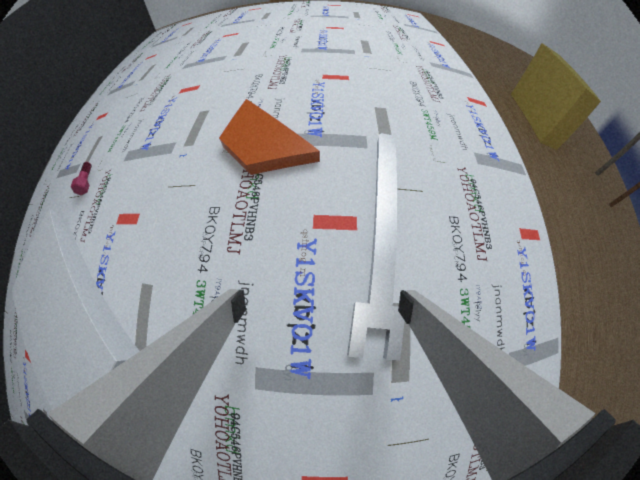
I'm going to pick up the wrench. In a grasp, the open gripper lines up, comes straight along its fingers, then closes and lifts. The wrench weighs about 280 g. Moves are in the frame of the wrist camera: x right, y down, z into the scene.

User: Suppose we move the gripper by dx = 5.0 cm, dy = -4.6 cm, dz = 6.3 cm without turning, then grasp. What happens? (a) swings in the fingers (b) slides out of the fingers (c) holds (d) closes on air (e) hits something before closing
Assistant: c

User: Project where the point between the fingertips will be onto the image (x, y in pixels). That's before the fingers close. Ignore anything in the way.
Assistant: (386, 222)

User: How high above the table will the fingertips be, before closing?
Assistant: 0.8 cm
